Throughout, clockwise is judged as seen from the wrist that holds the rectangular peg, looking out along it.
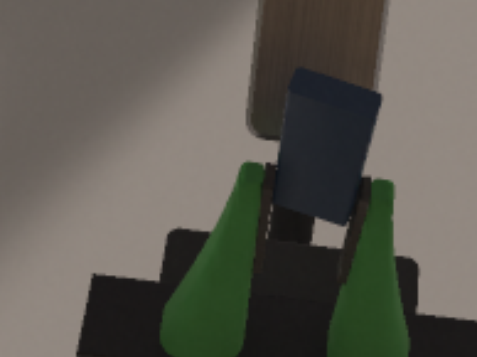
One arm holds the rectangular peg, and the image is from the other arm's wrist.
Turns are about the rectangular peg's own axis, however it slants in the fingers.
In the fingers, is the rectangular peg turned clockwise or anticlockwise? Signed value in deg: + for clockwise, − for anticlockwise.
-13.0
